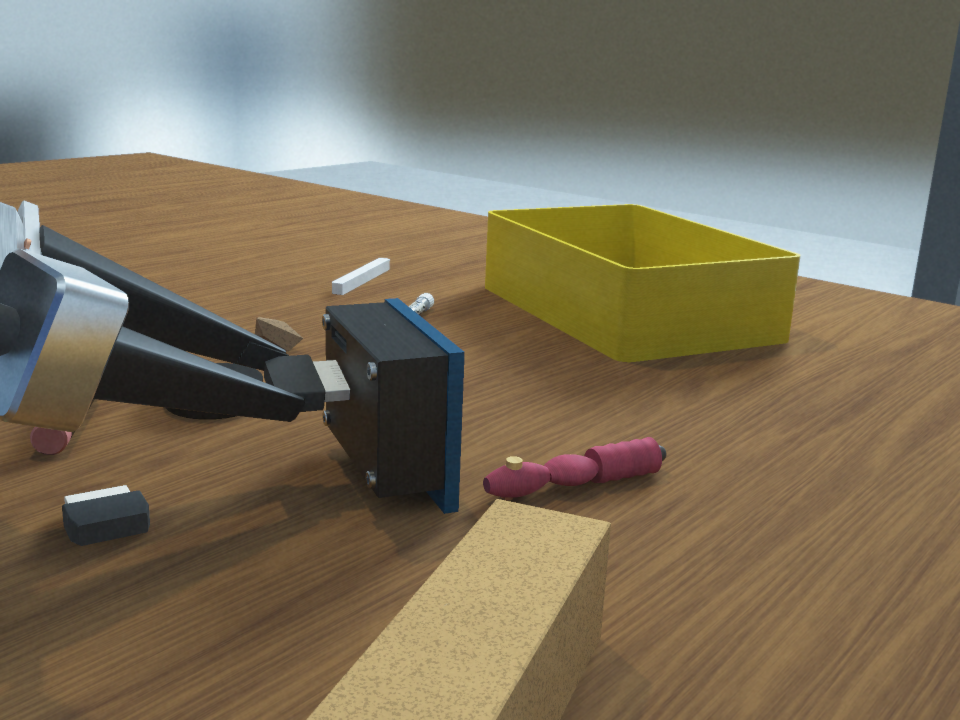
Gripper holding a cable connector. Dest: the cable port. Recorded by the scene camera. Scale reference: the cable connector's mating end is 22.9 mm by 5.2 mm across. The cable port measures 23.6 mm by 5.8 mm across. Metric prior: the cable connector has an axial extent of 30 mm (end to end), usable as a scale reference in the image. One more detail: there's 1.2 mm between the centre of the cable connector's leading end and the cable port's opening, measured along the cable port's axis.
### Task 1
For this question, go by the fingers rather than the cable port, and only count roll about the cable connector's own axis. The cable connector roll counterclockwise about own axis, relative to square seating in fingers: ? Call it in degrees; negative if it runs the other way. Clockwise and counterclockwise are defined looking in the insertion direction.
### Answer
3
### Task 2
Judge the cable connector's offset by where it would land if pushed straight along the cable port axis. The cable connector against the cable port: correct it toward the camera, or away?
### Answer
away
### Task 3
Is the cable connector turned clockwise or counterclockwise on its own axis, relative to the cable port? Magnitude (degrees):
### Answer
Clockwise, 14 degrees
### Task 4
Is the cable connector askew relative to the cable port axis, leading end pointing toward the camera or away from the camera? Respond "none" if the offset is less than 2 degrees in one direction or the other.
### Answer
none
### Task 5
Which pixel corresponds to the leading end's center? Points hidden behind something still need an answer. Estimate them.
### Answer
(342, 379)
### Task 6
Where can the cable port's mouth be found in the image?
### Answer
(338, 339)
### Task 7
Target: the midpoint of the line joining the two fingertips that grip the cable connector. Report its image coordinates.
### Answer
(290, 386)
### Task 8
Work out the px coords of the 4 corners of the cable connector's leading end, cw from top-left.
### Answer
(336, 359), (350, 389), (349, 400), (335, 370)
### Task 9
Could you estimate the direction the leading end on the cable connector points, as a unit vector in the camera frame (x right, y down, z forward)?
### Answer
[0.92, -0.07, 0.38]
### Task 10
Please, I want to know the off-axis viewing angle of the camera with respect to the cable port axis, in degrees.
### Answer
76 degrees
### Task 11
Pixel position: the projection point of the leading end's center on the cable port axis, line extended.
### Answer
(336, 339)
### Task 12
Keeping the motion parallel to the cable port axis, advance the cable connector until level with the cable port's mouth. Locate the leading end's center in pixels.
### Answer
(345, 379)
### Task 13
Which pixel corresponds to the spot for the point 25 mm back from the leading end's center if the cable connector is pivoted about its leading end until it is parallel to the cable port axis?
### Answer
(282, 385)
